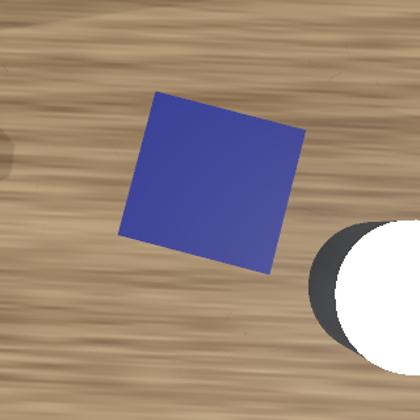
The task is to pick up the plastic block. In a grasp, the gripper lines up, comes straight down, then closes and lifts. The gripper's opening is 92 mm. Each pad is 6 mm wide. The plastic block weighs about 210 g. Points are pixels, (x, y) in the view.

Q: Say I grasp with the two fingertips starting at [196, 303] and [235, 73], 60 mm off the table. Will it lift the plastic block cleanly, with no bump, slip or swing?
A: Yes.
